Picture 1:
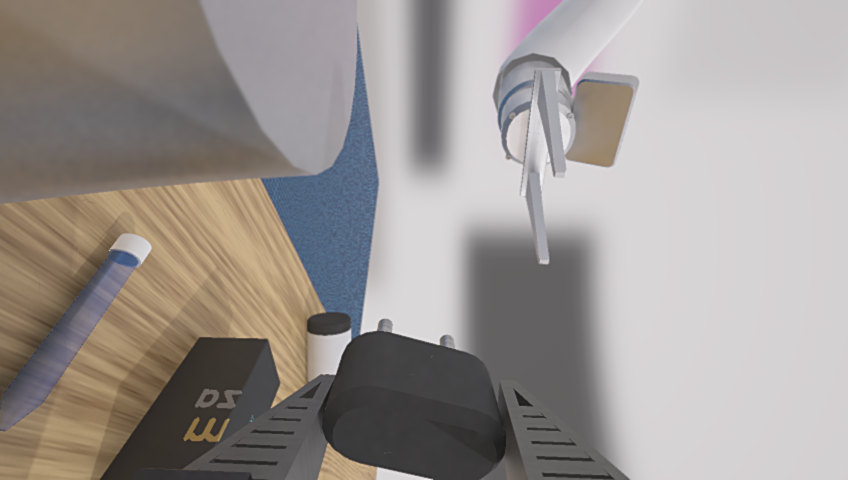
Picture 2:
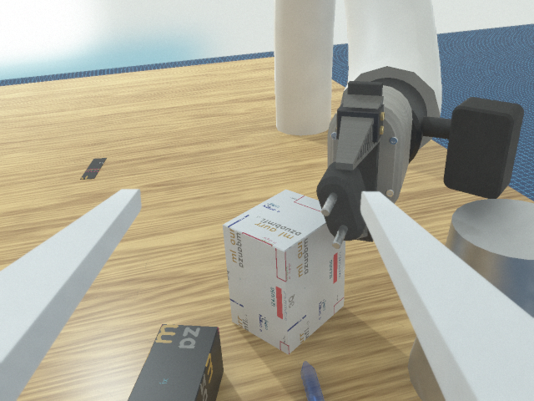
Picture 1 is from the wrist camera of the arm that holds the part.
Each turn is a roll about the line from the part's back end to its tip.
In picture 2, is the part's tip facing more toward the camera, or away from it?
Toward

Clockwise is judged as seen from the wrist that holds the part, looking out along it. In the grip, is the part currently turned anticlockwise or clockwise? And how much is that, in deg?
Clockwise, 16.7°

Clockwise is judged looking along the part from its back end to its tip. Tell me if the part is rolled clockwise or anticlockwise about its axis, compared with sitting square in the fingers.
Clockwise

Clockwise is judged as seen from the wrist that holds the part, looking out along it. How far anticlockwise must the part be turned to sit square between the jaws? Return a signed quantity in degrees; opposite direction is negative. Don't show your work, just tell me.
16.7
